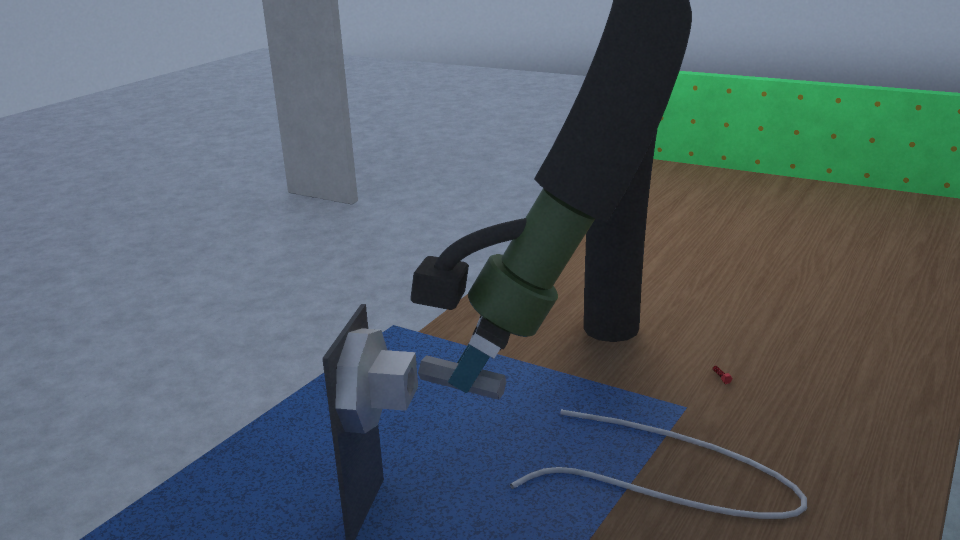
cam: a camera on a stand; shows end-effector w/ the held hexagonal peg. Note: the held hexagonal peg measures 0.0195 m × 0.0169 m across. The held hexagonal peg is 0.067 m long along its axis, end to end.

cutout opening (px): (410, 381)
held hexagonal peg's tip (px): (423, 367)
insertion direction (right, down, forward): [-0.98, -0.05, 0.20]
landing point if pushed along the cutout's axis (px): (419, 367)

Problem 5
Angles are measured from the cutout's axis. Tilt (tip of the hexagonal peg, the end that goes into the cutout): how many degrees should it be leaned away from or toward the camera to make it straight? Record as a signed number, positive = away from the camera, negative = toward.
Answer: -7°

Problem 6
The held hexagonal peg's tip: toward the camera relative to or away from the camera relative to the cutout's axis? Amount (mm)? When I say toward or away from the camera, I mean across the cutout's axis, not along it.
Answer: Unclear from this view: somewhere between 18.0 mm away and 31.0 mm away. I'd look again from closer, or from another side.

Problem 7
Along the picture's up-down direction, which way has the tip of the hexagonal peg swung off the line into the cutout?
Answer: Upward

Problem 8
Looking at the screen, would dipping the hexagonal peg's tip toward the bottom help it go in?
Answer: Yes

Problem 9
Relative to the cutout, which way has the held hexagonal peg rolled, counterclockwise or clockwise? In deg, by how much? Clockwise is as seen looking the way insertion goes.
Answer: 3 degrees clockwise
